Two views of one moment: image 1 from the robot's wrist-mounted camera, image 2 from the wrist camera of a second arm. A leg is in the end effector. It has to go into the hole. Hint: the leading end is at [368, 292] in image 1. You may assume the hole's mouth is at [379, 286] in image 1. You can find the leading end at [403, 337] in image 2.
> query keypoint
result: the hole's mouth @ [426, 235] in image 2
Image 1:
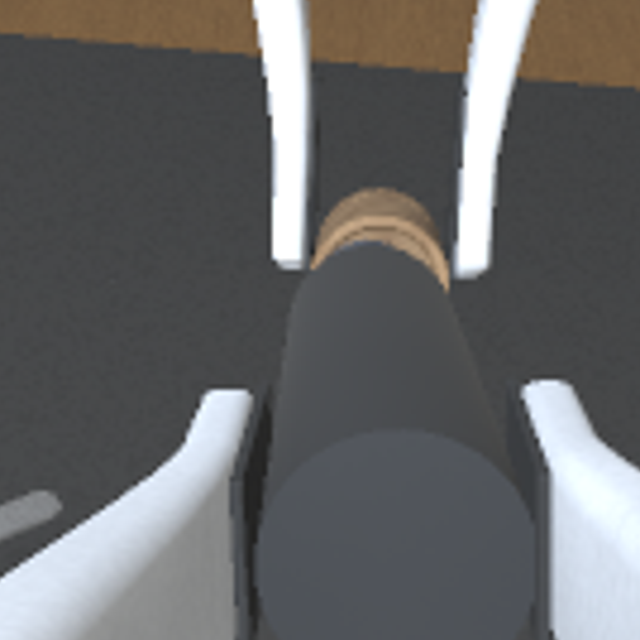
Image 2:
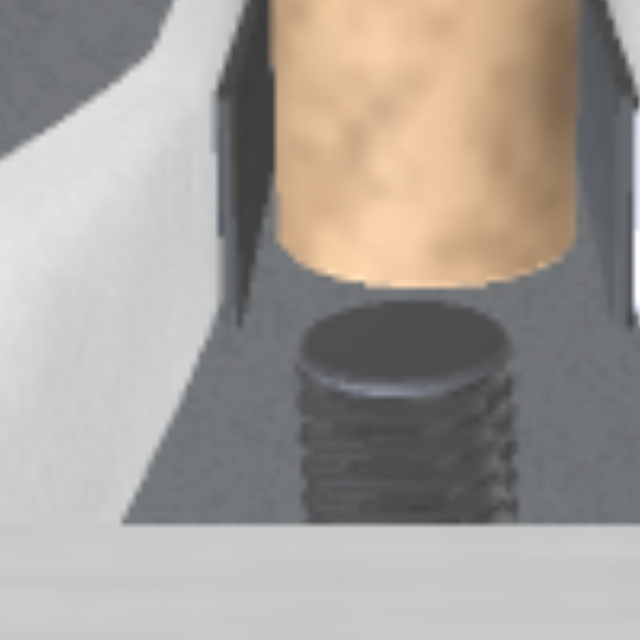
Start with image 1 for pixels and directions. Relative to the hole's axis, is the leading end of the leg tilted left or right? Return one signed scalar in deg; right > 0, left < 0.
-1
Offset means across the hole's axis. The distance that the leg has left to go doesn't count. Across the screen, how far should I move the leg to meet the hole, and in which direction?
1.6 mm to the right
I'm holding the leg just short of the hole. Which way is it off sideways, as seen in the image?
Left.
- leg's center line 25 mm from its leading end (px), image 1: [371, 330]
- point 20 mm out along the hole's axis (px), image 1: [379, 314]
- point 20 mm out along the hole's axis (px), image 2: [428, 492]
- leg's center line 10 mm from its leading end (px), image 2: [408, 465]
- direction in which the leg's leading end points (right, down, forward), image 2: [-0.04, -0.97, -0.26]
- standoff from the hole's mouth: 7.6 mm
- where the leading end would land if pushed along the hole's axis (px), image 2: [403, 237]
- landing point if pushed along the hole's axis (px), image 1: [368, 282]
